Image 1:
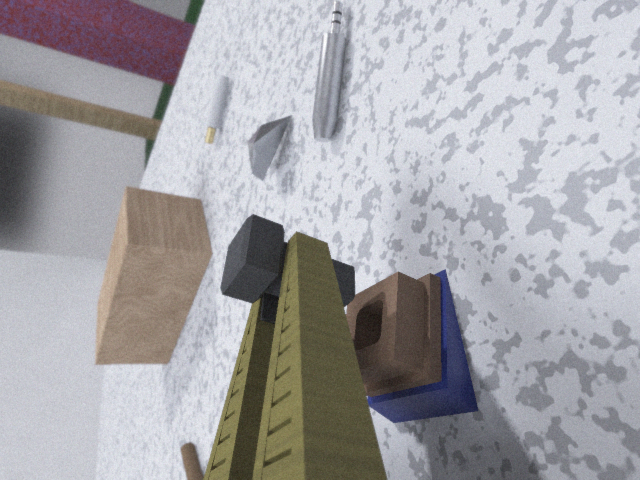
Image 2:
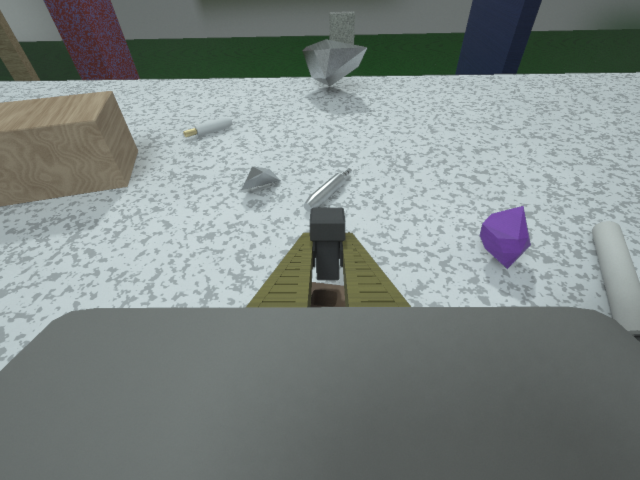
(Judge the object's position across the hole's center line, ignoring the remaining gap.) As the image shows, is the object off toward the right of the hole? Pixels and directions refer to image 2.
Yes
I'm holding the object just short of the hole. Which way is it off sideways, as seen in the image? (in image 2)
Right.
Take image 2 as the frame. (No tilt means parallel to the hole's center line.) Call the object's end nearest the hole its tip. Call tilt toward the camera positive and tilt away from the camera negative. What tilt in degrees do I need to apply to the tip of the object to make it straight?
+2°
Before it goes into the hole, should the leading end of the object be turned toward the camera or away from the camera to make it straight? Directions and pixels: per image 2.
toward
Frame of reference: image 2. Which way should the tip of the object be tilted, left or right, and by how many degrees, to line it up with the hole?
Left, 2 degrees
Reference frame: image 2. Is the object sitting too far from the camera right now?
Yes
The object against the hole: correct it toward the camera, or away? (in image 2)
toward the camera
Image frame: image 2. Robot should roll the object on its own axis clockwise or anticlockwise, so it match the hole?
clockwise
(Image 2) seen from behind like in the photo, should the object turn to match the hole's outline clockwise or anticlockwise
clockwise
